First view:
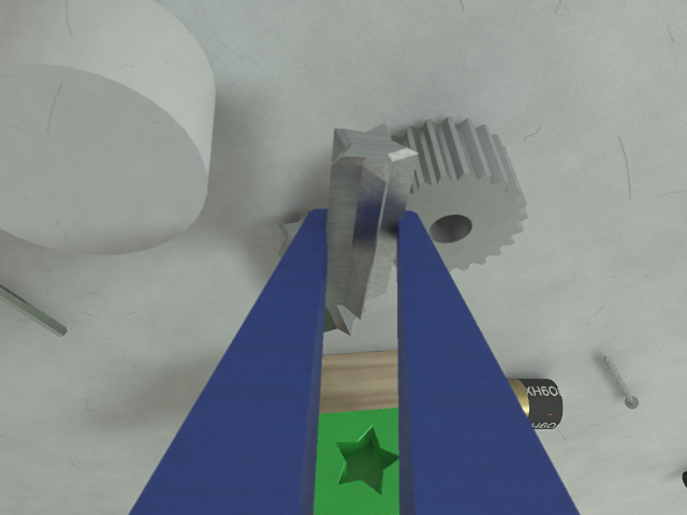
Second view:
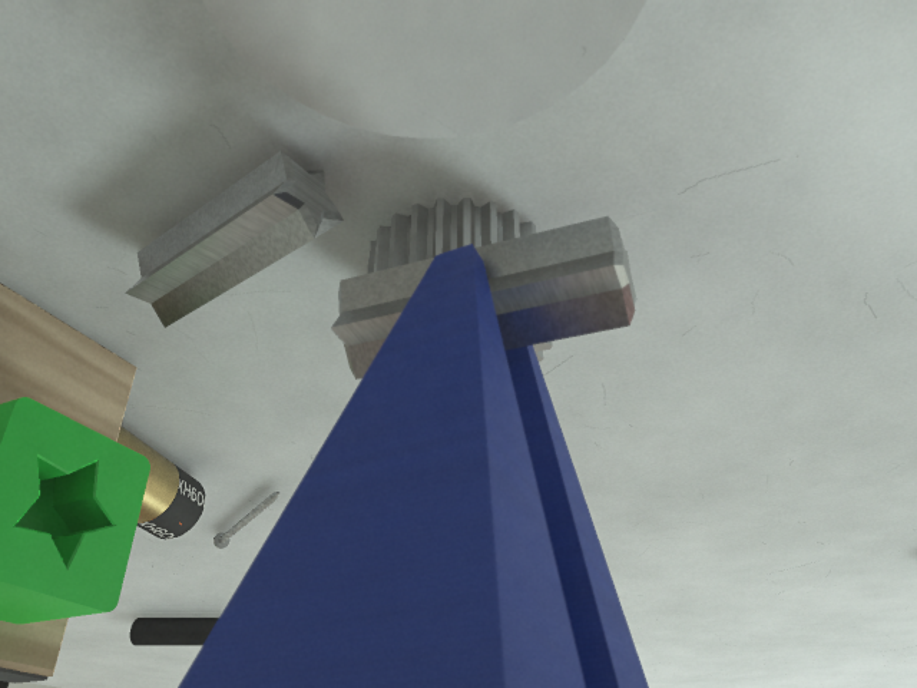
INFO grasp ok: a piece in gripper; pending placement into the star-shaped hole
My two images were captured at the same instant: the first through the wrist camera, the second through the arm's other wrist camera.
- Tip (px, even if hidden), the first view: [349, 292]
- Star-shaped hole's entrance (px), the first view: [365, 459]
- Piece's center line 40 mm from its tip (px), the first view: [368, 167]
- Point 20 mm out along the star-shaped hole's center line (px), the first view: [367, 434]
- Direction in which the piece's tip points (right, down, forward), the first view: [-0.08, 0.63, 0.77]
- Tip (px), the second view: [349, 331]
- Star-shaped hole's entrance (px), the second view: [68, 506]
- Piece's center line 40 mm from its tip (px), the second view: [591, 279]
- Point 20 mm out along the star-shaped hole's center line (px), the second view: [151, 488]
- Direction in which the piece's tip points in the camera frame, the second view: [-0.93, 0.19, 0.30]
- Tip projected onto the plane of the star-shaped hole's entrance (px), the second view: [83, 405]
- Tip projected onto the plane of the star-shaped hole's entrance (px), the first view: [349, 400]
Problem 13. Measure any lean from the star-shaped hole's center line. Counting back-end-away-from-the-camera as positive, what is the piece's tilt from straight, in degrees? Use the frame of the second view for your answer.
4 degrees
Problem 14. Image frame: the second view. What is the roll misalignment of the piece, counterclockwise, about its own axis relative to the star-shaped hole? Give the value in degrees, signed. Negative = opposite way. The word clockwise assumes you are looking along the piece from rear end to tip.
-7
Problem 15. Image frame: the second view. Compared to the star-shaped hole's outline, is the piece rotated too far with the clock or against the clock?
with
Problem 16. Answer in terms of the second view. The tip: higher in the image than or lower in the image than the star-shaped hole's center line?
Higher
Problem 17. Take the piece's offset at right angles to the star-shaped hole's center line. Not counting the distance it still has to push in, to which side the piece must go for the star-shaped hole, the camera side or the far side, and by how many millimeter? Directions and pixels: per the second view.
To the camera side, 8 mm.
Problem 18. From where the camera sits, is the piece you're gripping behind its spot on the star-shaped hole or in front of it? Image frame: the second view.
Behind
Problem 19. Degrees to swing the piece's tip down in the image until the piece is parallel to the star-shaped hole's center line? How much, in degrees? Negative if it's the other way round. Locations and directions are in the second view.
3
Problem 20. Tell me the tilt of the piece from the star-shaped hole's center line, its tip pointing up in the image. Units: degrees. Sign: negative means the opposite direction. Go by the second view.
3
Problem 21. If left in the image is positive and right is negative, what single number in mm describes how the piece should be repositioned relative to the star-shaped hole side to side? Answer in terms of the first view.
-5 mm
